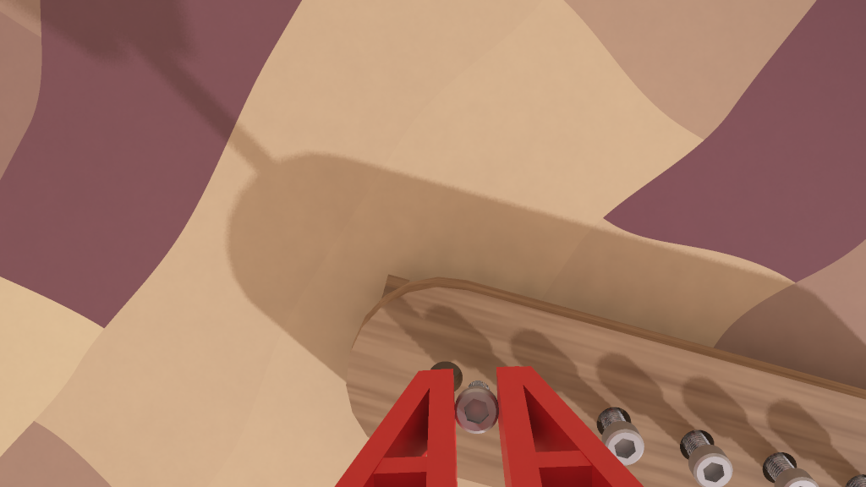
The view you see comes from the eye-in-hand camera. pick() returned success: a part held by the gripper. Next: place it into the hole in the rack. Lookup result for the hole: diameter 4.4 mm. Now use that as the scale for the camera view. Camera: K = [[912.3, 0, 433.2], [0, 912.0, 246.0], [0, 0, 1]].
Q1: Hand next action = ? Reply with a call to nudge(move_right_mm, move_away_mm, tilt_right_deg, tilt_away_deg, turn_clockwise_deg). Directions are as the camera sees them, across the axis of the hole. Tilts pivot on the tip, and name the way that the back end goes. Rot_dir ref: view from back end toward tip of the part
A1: nudge(-4.0, -1.1, 2, 15, 0)
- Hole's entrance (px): (445, 377)
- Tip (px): (478, 392)
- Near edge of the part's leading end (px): (477, 380)
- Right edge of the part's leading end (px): (490, 392)
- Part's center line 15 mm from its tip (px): (476, 407)
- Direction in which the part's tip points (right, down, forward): [0.06, 0.05, 1.00]
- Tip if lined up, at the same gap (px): (445, 385)
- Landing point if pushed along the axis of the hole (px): (477, 384)
